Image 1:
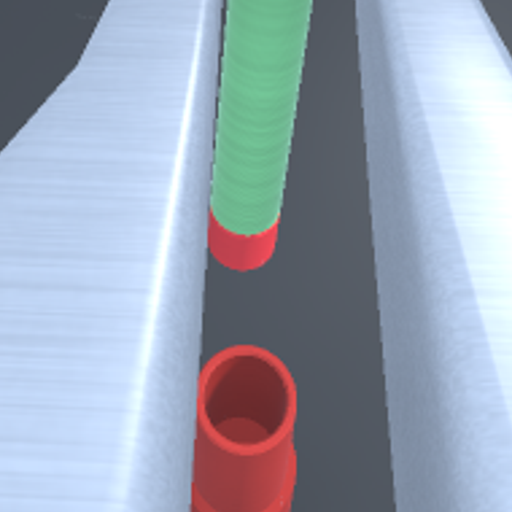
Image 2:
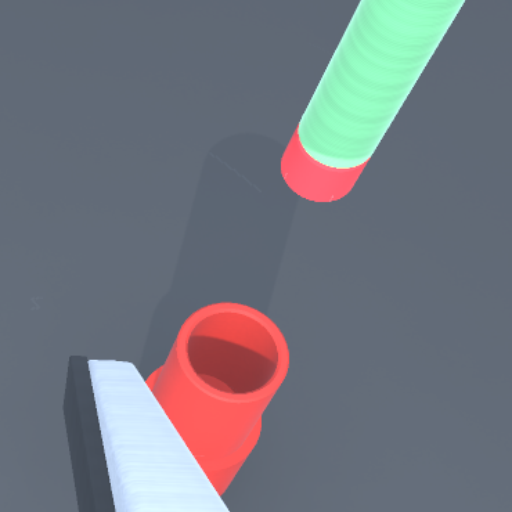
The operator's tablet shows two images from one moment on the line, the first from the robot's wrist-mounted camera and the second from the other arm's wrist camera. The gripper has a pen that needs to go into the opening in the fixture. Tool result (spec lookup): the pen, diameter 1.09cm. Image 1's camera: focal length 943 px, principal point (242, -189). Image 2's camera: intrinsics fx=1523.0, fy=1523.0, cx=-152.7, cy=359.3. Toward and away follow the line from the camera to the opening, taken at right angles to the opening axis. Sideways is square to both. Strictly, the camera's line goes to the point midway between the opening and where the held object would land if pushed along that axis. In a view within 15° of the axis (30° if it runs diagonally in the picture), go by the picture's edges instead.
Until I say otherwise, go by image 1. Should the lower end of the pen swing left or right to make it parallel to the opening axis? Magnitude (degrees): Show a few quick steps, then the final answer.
Lower end at (240, 241)
50 mm back along its center line: (268, 16)
If it were straight, that would be at (258, 17)
The difference has a component of 9.2 px right
At about 7.64 px/mm, that's 9.2 / 7.64 = 1.2 mm
Its rear end leans asin(1.2 / 50) = 1° that way, so its lower end points left
Answer: right, 1°
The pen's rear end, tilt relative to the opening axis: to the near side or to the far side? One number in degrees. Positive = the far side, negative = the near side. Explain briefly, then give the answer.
Lower end at (240, 241)
50 mm back along its center line: (268, 16)
If it were straight, that would be at (258, 17)
The difference has a component of 2.3 px to the far side
At about 5.54 px/mm, that's 2.3 / 5.54 = 0.4 mm
Its rear end leans asin(0.4 / 50) = 0° that way
Answer: 0
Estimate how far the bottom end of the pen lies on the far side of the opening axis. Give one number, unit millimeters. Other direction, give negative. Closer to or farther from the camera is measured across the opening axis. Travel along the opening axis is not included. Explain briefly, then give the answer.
Image 1: lower end at (240, 241), opening at (245, 396)
Image 2: lower end at (316, 173), opening at (233, 350)
Let g be the gap along the axis, d the offset away from image 1's camera, and s the offset to the right in image 1
s ≈ -3.2 mm
In image 1 it looks 20.8 mm out along the axis: 0.43 g + 0.9 d + 0.02 s = 20.8
In image 2 it looks -1.7 mm across the axis (right is positive): 0.99 d + 0.15 s = -1.7
Solving: g = 51.1 mm, d = -1.2 mm
Answer: -1.2
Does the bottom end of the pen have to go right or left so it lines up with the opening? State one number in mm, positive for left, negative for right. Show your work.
Lower end at (240, 241), opening at (245, 396)
Gap along the axis ≈ 51.6 mm
Pushed straight in, it lands at (228, 401)
Its miss has a component of 16.6 px left
Scale that way ≈ 5.27 px/mm
Offset = 16.6 / 5.27 = 3.1 mm
Answer: -3.1
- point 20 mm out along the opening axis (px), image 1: (250, 340)
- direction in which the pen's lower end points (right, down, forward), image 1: [-0.07, 0.84, 0.54]
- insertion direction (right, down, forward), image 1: [-0.05, 0.84, 0.55]
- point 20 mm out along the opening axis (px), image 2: (262, 296)
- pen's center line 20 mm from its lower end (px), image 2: (359, 94)
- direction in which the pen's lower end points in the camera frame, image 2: [-0.01, 0.42, 0.91]
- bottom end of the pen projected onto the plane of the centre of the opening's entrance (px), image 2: (231, 333)
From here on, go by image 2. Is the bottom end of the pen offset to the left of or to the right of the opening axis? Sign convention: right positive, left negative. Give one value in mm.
-1.7
